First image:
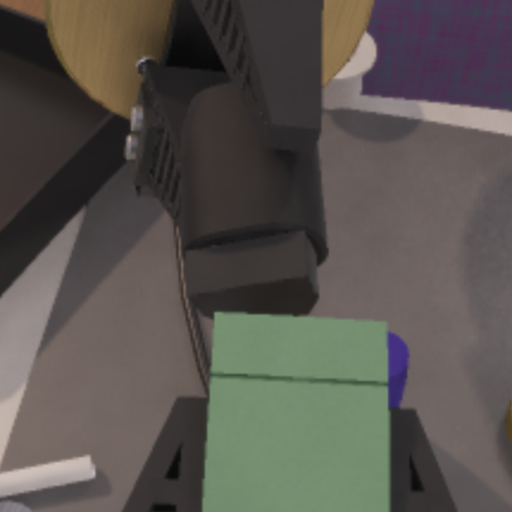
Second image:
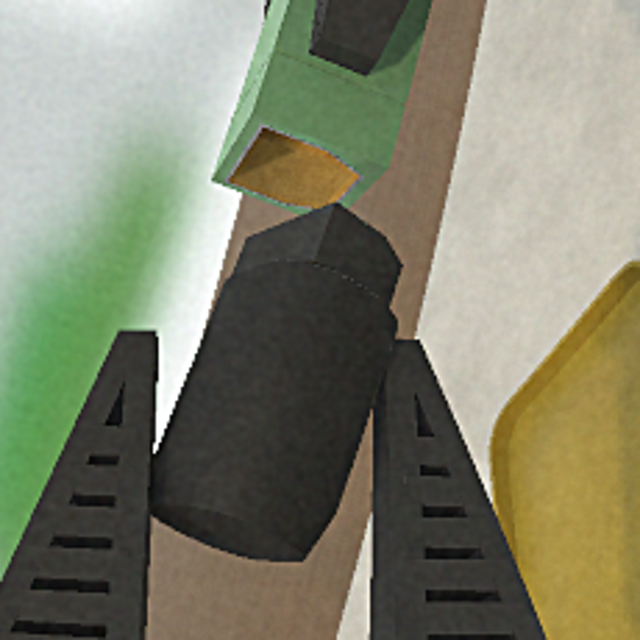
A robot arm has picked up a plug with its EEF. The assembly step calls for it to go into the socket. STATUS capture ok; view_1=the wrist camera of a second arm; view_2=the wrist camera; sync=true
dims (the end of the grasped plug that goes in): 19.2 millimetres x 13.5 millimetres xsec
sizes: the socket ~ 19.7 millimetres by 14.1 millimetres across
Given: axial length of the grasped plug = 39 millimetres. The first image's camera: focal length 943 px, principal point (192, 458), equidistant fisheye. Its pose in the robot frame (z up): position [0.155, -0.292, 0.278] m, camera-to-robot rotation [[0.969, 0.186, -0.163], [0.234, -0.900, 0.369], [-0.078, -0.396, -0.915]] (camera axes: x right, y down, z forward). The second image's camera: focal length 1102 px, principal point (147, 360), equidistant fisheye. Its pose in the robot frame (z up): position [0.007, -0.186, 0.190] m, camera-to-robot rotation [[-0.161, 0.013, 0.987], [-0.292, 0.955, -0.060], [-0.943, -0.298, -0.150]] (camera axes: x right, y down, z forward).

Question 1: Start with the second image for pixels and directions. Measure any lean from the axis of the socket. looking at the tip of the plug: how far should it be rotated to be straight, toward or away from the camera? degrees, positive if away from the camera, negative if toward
-5°
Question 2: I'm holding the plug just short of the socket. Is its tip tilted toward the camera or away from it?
Away from the camera.
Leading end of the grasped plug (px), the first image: (258, 304)
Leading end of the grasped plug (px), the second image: (330, 246)
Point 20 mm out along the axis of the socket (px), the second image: (251, 312)
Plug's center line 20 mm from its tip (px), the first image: (252, 196)
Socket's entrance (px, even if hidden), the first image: (296, 346)
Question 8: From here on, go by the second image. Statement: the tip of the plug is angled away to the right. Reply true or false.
true
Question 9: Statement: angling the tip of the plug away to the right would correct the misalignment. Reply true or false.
false
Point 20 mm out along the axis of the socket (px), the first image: (298, 233)
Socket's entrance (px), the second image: (294, 174)
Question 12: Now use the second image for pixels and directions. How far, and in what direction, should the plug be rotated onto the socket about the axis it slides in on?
18 degrees counterclockwise
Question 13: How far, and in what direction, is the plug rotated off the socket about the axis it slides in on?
18 degrees clockwise
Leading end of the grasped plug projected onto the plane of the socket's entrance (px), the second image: (350, 176)
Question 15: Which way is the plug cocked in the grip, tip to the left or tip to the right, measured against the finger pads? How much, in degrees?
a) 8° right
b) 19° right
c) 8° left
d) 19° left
b
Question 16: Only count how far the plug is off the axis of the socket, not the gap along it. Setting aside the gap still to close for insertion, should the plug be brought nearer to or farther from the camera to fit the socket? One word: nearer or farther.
farther
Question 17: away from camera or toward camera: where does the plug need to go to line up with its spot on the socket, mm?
away from camera, 4.5 mm
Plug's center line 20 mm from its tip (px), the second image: (278, 389)
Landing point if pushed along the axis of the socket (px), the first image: (255, 362)
